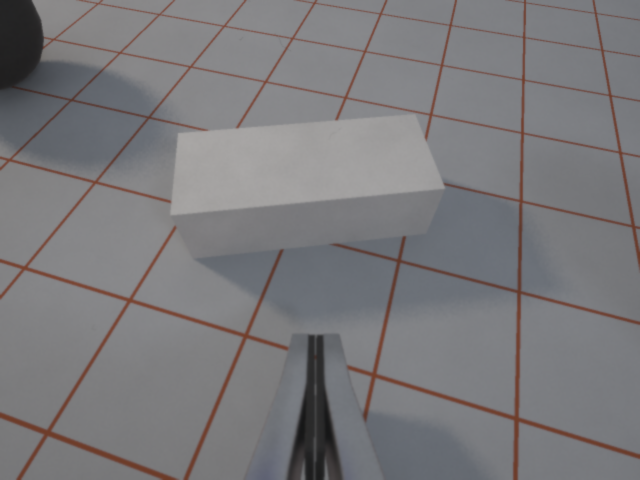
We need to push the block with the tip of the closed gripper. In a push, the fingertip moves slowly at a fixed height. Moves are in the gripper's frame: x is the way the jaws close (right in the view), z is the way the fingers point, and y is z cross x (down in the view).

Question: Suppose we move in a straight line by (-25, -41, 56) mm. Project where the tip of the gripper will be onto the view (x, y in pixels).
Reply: (258, 200)

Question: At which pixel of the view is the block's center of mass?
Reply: (306, 185)

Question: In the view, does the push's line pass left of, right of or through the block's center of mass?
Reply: Left of it

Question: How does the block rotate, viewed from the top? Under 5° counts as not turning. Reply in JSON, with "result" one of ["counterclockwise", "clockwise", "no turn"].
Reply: {"result": "clockwise"}
